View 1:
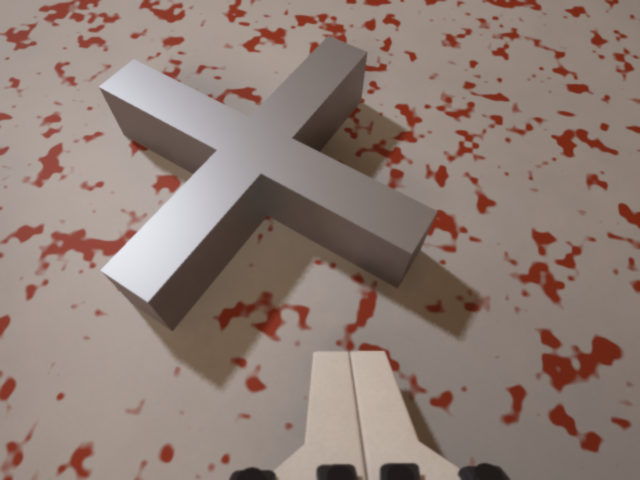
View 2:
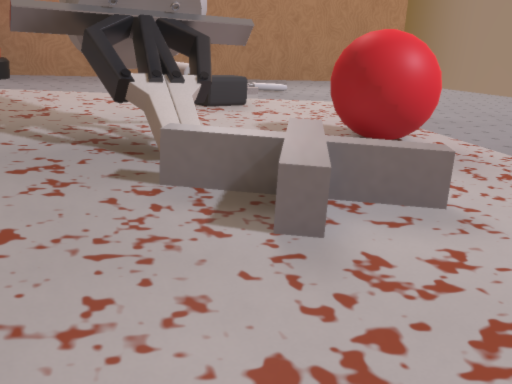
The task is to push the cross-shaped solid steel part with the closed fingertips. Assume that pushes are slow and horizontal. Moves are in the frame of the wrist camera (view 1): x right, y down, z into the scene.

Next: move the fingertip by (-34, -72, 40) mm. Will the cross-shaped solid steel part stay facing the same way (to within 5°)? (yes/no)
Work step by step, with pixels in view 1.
The push goes from (349, 370) to (244, 130).
In view 1, it goes mostly up.
The center of mass is at (258, 167). Projected to the push's height, it's at (260, 178).
The push's line passes through the center of mass.
Pushing up, through the center of mass, slides it with almost no turn.
Answer: yes

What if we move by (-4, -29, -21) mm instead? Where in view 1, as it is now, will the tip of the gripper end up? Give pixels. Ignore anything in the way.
(334, 260)

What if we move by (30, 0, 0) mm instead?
(465, 370)

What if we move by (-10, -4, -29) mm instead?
(306, 391)
